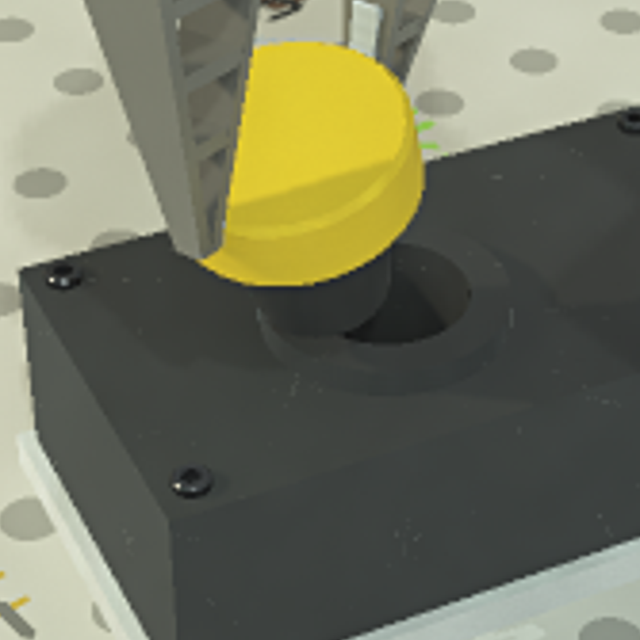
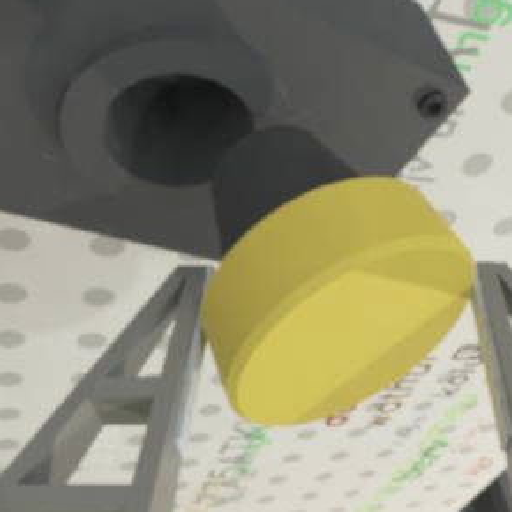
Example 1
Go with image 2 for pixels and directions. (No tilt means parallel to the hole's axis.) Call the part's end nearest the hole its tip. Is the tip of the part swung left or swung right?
It's swung left.
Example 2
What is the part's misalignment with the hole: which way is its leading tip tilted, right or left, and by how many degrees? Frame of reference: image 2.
Left, 16.5 degrees
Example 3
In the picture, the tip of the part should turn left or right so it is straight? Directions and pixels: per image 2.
right
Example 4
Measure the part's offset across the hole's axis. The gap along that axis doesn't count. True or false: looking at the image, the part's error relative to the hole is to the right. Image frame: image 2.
True
